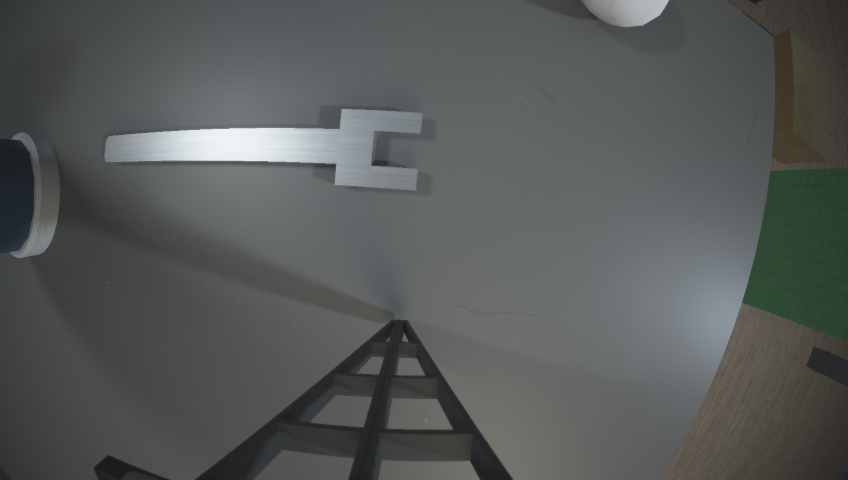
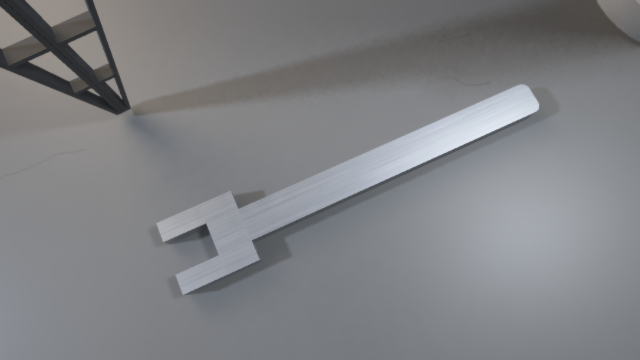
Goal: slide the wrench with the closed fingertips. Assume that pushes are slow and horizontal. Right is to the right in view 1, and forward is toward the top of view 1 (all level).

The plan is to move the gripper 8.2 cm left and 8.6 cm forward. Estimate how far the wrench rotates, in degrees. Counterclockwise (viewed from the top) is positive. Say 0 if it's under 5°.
0
